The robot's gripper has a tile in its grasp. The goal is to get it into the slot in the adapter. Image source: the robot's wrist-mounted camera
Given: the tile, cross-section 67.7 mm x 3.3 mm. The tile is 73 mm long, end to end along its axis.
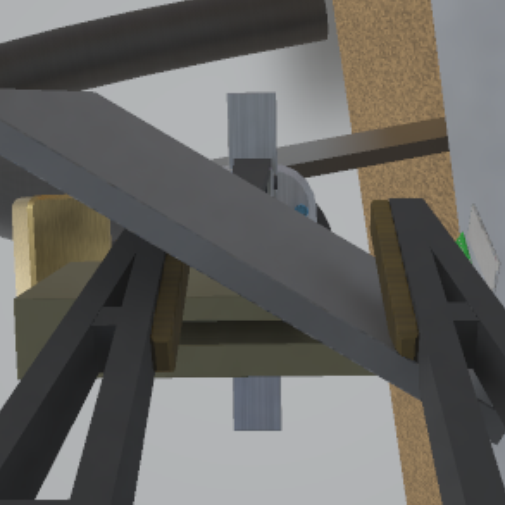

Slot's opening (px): (255, 332)
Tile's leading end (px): (253, 195)
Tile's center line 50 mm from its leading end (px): (238, 236)
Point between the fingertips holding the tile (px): (282, 216)
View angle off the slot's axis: 13 deg
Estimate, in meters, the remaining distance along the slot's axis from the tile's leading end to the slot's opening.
Can't tell exactly from nearly end-on: roughly 0.000 to 0.015 m. A side view would settle it.
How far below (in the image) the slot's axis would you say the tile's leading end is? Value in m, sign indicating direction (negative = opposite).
-0.025
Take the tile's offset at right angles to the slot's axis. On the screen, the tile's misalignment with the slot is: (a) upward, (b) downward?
(a) upward
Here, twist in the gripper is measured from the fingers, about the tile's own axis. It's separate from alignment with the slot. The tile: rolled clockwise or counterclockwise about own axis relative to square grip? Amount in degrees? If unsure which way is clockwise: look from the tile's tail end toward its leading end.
Clockwise, 32 deg
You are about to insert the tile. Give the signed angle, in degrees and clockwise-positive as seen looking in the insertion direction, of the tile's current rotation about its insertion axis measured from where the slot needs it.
+32°
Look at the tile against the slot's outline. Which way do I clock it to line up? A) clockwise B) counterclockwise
B
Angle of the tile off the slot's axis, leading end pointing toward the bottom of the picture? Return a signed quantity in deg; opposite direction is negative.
-2
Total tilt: 2 deg
